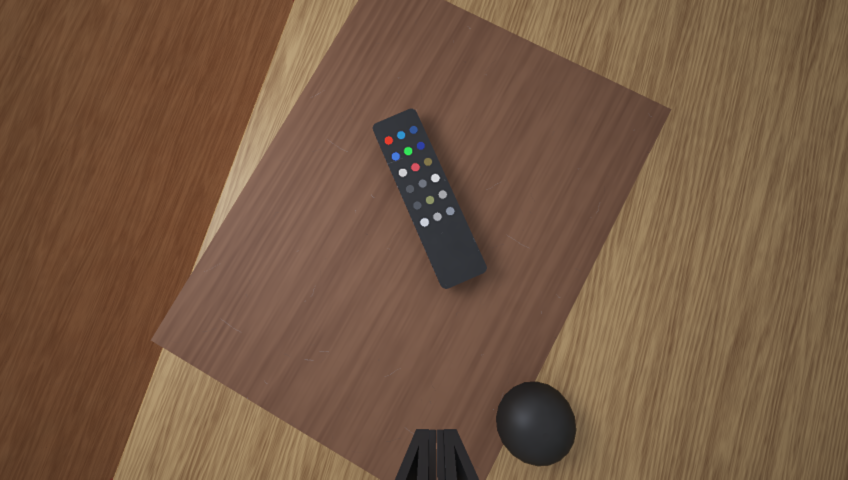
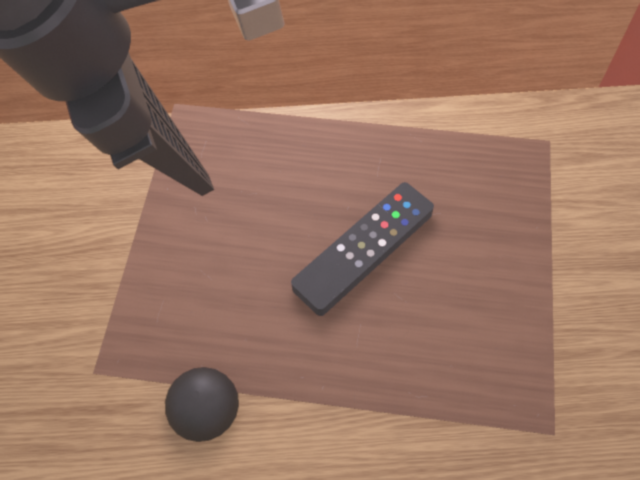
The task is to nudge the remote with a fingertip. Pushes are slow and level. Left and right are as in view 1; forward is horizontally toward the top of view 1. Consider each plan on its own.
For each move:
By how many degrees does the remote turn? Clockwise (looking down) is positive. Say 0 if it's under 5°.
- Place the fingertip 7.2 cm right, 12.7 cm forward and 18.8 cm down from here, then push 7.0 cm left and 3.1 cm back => 23
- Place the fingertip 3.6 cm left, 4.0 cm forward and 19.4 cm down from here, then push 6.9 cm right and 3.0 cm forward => -21
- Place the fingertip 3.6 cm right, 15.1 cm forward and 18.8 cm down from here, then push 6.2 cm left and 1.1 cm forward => -24
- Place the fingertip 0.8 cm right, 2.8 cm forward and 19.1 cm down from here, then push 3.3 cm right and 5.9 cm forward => -19
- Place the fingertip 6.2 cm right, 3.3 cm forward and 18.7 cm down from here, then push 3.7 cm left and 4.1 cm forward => 0
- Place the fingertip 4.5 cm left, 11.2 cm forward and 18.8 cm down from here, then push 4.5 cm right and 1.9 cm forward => 0
